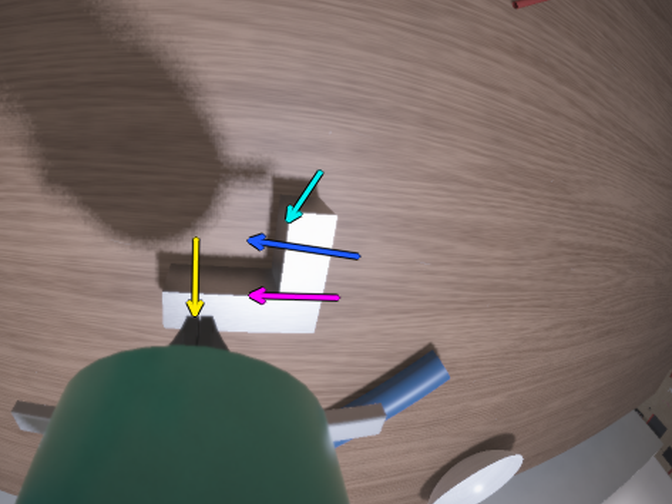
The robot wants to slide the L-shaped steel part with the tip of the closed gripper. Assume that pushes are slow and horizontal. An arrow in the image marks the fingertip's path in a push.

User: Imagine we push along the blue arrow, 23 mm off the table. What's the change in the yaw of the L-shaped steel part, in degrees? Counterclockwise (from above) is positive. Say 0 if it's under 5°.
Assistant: 39
